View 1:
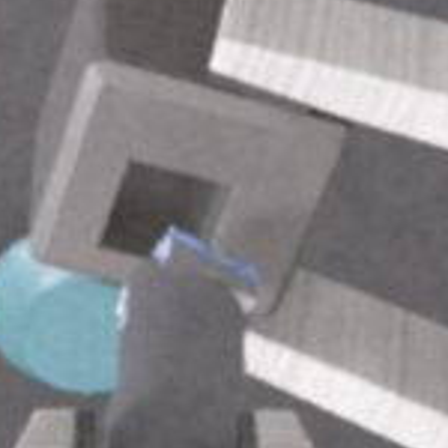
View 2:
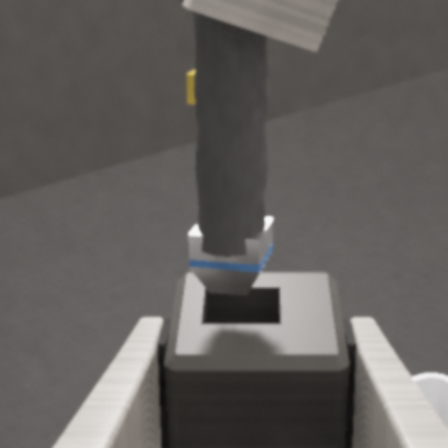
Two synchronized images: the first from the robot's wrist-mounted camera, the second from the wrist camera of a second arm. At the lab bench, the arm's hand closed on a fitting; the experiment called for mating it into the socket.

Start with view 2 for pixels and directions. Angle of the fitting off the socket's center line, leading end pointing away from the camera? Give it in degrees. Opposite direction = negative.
-5

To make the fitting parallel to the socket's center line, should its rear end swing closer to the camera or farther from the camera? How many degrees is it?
5° closer

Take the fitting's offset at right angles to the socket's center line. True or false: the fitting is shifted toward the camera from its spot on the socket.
True

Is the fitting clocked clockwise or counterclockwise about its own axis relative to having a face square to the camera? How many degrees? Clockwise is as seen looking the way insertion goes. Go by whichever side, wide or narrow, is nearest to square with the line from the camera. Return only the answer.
13° clockwise

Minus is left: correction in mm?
1.8 mm

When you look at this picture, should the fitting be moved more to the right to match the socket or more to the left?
right

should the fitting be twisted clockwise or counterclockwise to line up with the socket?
counterclockwise

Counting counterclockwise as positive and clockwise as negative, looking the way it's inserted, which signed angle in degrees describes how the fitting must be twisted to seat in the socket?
12°
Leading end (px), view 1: x=192, y=261
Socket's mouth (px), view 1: x=165, y=218
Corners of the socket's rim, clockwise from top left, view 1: x=129, y=160, x=235, y=188, x=200, y=273, x=98, y=248
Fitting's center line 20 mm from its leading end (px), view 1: x=183, y=347
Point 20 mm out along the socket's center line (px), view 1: x=168, y=304
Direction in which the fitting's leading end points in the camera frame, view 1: [0.07, -0.61, 0.79]
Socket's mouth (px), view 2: x=241, y=305
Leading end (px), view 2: x=232, y=287
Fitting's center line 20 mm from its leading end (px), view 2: x=231, y=186
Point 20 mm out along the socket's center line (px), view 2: x=241, y=212
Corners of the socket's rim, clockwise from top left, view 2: x=205, y=287, x=278, y=287, x=280, y=323, x=202, y=323
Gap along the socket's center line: 6.3 mm
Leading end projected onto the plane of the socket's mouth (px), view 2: x=232, y=315
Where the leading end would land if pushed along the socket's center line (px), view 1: x=191, y=235
